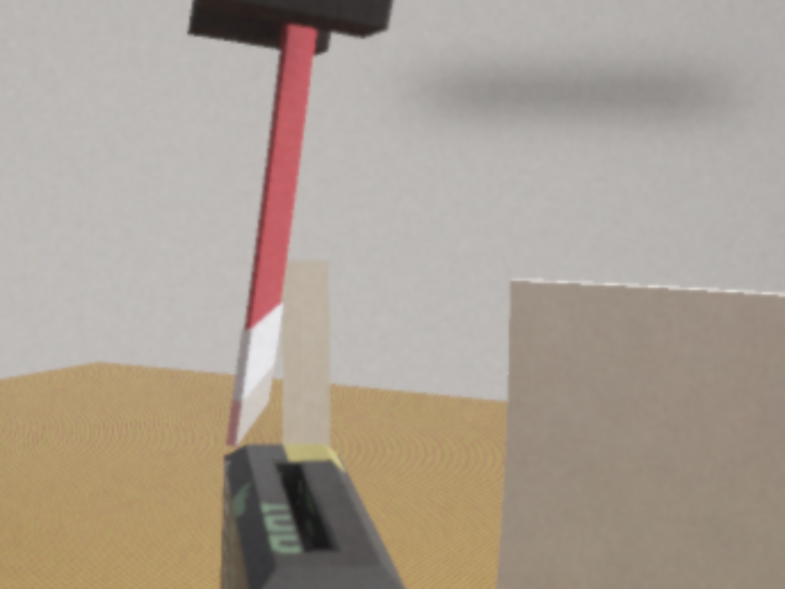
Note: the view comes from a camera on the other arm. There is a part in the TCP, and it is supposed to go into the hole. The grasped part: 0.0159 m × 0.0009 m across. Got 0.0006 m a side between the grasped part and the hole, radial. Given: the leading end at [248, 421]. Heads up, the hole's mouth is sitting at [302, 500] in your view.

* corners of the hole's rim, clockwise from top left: [275, 460], [300, 460], [335, 549], [304, 550]
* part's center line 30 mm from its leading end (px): [293, 92]
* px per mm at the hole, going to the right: 13.2
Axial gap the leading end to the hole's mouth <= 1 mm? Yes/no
yes
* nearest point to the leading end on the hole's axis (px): [302, 493]
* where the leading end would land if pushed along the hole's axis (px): [248, 427]
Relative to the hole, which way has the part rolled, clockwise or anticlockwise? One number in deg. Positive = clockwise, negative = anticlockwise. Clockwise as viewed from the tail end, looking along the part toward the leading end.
17
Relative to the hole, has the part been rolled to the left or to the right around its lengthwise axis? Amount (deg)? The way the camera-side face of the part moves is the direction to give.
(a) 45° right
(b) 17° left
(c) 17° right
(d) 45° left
b
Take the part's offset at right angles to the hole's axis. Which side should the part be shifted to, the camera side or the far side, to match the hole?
The camera side, 16.6 mm.
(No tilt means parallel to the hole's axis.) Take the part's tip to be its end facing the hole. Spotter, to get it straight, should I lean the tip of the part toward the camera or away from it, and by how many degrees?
Away from the camera, 2°
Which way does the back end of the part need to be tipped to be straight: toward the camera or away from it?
The back end needs to be tipped toward the camera.
